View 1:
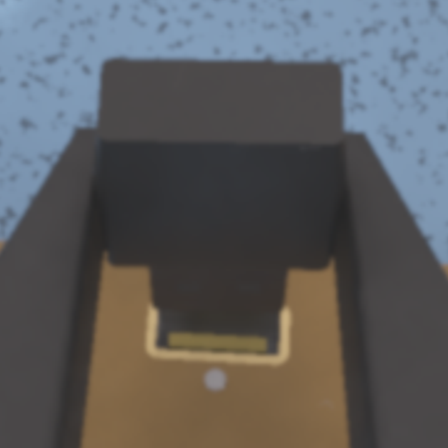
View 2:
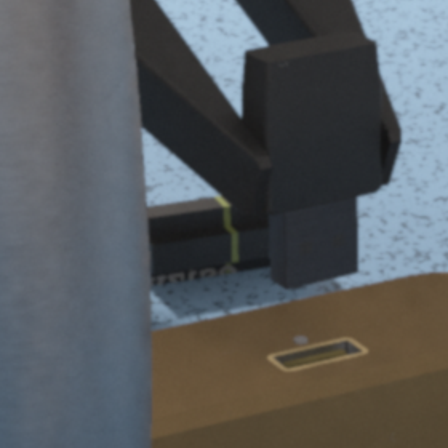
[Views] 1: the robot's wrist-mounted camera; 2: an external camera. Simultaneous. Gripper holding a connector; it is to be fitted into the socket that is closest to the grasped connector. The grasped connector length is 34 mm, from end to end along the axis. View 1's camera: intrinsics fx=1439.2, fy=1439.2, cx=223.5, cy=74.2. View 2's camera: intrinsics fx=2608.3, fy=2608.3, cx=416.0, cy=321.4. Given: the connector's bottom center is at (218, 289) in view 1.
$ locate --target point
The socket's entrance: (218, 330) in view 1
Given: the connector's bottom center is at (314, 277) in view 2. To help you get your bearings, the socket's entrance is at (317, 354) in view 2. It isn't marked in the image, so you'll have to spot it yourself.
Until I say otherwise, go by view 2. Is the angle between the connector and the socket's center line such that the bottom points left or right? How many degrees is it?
0°
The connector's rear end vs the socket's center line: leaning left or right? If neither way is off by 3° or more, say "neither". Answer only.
neither
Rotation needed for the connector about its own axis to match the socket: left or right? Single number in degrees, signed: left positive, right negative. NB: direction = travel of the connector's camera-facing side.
2
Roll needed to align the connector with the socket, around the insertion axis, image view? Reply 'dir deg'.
cw 2
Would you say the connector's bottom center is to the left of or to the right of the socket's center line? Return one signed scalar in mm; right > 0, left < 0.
0
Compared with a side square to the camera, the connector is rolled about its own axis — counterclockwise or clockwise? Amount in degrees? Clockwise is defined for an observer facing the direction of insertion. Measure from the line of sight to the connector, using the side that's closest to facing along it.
counterclockwise, 30°
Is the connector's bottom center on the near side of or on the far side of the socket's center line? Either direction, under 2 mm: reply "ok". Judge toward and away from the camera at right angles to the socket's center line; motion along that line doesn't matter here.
ok
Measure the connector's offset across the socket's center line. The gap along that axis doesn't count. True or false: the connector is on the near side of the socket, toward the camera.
False
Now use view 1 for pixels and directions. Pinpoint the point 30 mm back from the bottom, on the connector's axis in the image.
(220, 125)
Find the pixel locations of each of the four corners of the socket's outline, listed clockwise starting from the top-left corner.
(157, 304), (281, 311), (280, 356), (154, 349)
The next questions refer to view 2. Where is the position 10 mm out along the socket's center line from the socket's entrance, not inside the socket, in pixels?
(317, 289)
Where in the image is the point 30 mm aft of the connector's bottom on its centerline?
(311, 72)
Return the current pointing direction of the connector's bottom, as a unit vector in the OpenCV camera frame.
[0.00, 0.92, 0.39]
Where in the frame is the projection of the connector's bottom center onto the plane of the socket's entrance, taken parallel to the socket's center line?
(315, 352)
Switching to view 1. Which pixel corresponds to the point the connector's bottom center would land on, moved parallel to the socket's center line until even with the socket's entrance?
(217, 338)
